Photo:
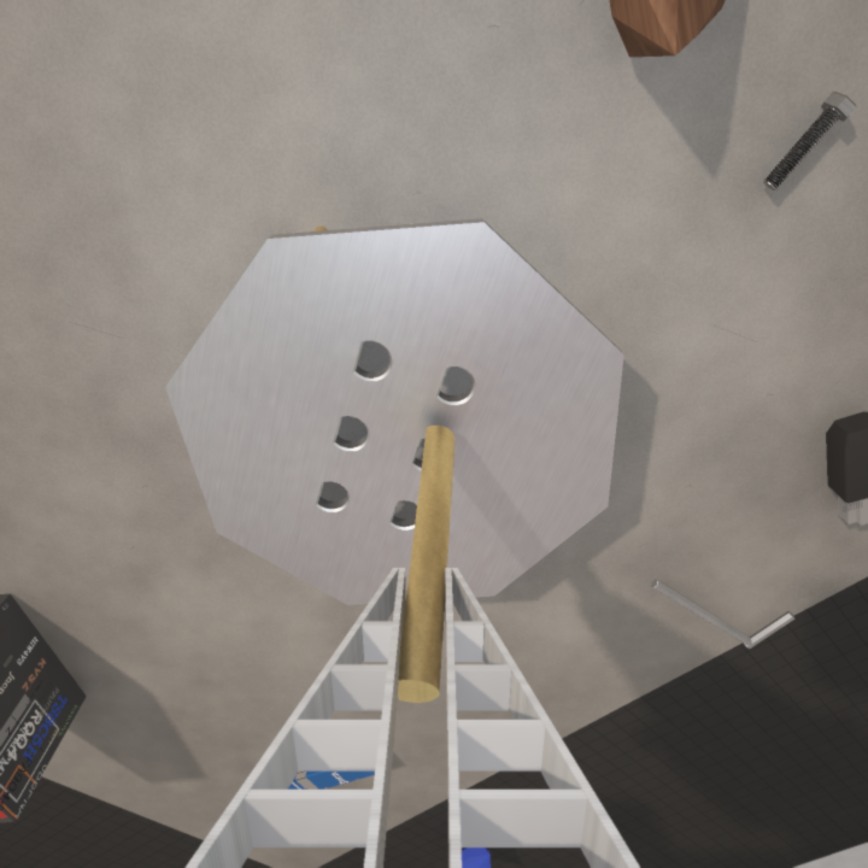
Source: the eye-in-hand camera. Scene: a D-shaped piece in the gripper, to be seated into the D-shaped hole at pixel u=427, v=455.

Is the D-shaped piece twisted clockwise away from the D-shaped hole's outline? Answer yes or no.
No
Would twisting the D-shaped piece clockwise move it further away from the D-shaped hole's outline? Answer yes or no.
No
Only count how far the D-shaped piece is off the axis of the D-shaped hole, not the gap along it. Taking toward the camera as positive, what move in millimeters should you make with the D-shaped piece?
-9 mm
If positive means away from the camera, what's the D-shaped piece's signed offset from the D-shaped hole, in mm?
-9 mm
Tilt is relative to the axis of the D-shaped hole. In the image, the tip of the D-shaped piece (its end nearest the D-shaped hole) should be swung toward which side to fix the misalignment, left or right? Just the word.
left
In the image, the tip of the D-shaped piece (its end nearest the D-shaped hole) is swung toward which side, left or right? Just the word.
right
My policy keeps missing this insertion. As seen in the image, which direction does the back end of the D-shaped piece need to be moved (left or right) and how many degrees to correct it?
Right, 5 degrees
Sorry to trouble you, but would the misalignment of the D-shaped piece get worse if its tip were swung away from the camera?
No
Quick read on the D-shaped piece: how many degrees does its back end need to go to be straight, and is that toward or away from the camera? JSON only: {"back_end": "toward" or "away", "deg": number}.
{"back_end": "toward", "deg": 12}
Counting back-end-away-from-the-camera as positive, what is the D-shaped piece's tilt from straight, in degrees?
12 degrees
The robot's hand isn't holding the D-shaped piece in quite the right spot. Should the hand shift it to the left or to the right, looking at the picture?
It should shift it to the left.
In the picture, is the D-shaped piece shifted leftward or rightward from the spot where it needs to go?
It's shifted rightward.
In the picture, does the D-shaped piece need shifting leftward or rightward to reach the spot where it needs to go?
It needs shifting leftward.
